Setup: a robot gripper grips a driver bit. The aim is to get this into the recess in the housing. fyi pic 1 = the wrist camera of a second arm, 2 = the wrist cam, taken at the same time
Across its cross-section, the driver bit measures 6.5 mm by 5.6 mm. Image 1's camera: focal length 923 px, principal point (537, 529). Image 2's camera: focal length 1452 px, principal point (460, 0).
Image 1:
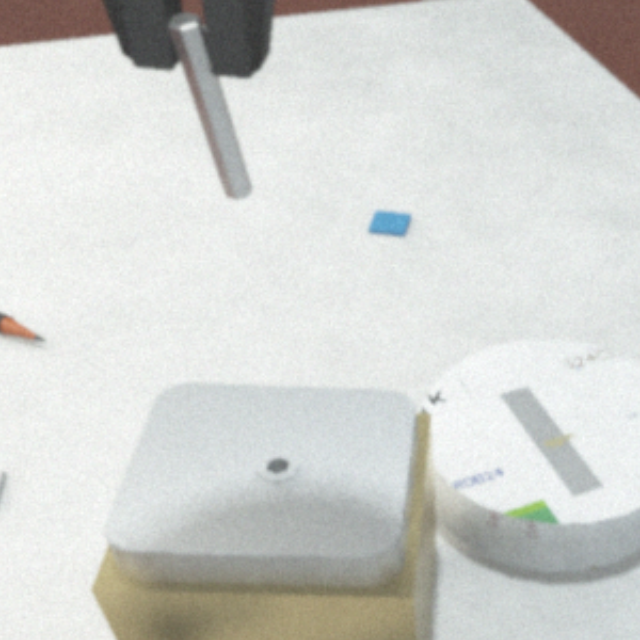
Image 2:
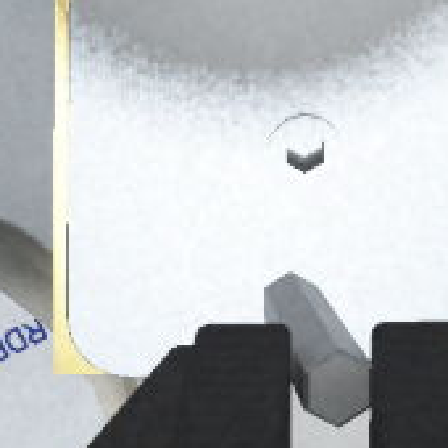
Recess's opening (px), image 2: (304, 152)
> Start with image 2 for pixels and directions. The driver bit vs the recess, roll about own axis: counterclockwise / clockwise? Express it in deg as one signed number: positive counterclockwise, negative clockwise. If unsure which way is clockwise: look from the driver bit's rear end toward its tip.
1
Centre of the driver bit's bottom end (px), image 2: (290, 301)
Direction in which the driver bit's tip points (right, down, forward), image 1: [0.02, 0.58, 0.81]
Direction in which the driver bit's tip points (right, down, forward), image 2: [-0.22, 0.02, 0.98]
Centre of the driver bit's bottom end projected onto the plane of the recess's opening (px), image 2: (276, 151)
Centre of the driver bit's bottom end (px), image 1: (239, 193)
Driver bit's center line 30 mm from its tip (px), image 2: (326, 366)
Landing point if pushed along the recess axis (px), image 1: (293, 466)
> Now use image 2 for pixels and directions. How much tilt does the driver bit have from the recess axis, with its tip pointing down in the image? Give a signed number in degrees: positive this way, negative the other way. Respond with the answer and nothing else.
5
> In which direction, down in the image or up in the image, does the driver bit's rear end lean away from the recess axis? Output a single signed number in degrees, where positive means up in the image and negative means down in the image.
5
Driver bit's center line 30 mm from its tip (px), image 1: (196, 59)
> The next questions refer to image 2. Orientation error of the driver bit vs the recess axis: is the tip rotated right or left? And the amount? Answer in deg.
Left, 5 degrees
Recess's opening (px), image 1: (278, 465)
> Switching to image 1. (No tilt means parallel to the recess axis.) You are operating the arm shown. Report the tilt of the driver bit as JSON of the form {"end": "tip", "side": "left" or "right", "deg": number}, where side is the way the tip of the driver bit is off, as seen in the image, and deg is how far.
{"end": "tip", "side": "right", "deg": 6}
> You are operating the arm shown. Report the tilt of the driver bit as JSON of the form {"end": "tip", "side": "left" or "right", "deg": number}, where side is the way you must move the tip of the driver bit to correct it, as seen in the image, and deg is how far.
{"end": "tip", "side": "left", "deg": 6}
